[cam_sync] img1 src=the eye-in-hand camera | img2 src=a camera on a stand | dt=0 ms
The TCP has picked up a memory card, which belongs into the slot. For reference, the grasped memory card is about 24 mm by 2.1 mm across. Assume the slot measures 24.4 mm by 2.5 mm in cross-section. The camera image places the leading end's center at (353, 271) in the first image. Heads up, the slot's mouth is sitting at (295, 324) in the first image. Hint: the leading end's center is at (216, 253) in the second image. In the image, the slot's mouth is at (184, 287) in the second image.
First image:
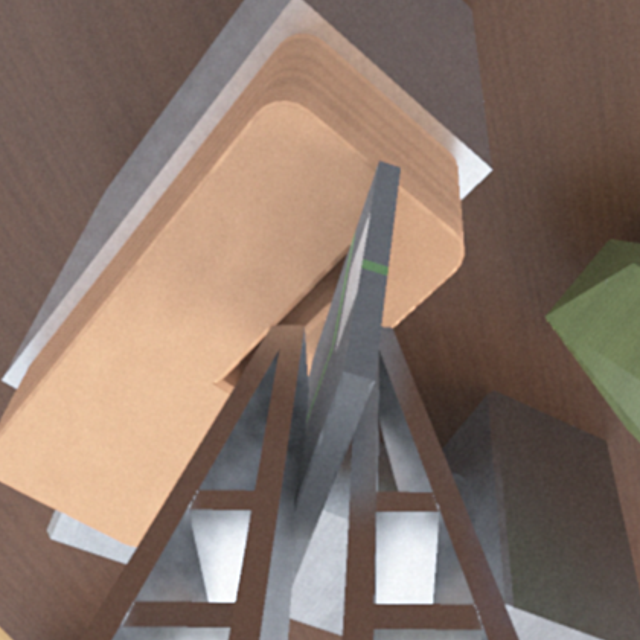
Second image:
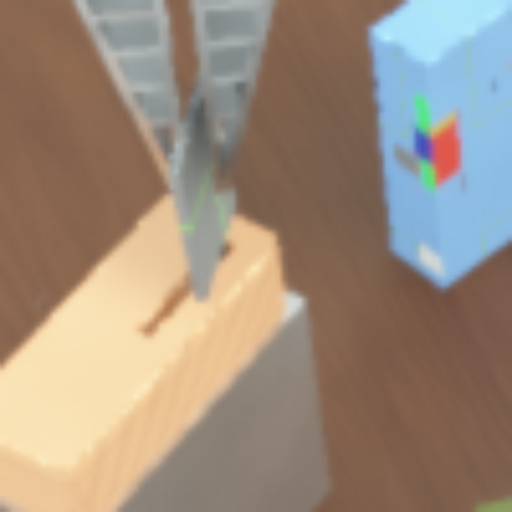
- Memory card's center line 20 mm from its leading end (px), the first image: (330, 397)
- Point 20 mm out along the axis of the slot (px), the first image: (271, 457)
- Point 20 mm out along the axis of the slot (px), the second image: (171, 209)
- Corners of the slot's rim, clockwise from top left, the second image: (219, 241), (230, 246), (149, 334), (138, 329)
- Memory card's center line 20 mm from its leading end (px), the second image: (199, 172)
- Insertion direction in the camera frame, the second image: [0.03, 0.58, 0.82]
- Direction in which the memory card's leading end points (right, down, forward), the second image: [0.07, 0.59, 0.80]
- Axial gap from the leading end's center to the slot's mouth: 0.4 mm
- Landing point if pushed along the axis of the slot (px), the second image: (216, 254)
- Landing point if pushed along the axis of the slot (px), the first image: (353, 269)

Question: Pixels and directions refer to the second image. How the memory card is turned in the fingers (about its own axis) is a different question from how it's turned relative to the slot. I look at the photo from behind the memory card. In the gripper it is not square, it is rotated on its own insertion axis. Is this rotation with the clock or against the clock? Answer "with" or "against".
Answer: with

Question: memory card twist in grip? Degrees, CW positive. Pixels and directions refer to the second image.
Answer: +17°

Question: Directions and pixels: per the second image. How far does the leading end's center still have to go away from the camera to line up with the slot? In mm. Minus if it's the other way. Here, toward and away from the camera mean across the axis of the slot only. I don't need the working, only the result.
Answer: -6.7

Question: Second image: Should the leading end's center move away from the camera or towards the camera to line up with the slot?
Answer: Towards

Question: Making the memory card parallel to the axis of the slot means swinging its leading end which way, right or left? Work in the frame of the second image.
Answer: Left

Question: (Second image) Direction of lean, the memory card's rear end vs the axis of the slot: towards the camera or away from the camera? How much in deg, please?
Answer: 2 degrees away

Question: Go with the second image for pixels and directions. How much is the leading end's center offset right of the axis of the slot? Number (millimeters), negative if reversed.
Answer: 6.5

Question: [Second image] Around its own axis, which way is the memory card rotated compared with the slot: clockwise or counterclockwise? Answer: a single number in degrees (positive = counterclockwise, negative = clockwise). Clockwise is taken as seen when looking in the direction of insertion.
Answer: 24

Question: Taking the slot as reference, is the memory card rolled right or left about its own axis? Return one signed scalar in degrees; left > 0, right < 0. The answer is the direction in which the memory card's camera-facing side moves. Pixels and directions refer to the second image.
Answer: -24

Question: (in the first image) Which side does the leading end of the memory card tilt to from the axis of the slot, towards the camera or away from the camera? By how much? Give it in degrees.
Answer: 1 degree away

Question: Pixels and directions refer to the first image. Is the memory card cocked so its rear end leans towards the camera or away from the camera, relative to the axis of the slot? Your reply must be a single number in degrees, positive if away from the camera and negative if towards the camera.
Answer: -1
